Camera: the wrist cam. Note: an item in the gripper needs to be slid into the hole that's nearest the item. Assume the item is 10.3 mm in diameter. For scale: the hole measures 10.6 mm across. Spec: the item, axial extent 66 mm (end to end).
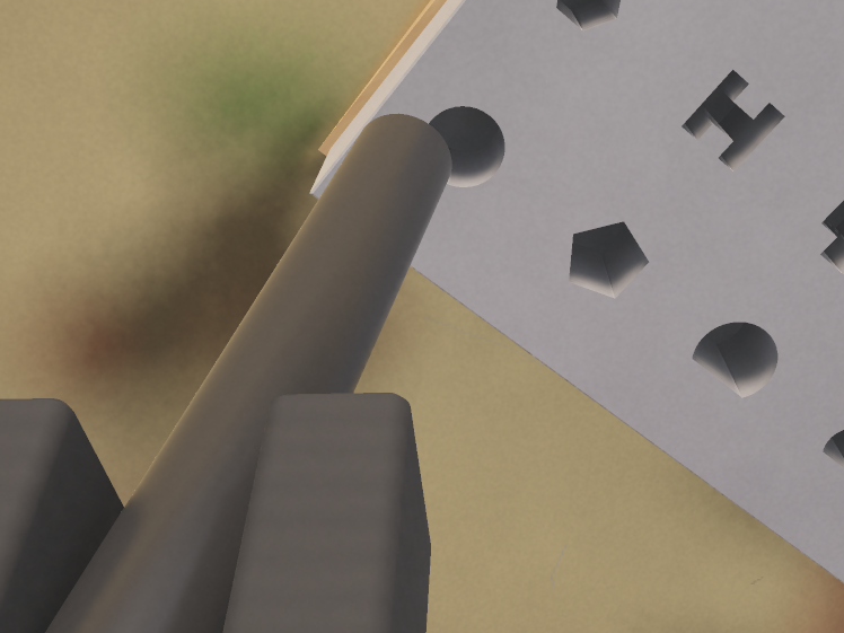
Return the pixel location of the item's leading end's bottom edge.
[408, 201]

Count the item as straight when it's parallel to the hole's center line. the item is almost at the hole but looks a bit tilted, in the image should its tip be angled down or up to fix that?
its tip should be angled down.

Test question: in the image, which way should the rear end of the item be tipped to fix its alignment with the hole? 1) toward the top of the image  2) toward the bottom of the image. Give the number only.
1

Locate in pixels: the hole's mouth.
[463, 147]

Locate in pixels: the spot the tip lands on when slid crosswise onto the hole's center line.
[461, 204]

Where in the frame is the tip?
[403, 158]

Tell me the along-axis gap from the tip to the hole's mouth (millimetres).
22.5 mm

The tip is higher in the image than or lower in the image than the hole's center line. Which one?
Higher

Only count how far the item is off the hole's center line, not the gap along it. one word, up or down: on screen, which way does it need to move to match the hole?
down

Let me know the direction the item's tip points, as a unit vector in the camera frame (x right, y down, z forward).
[0.15, -0.58, 0.80]

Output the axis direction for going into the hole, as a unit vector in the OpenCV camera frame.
[-0.05, -0.40, 0.92]

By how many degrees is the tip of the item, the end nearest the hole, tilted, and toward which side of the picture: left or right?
12° to the right

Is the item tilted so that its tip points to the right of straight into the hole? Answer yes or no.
yes

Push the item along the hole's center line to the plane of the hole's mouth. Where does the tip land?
[414, 108]
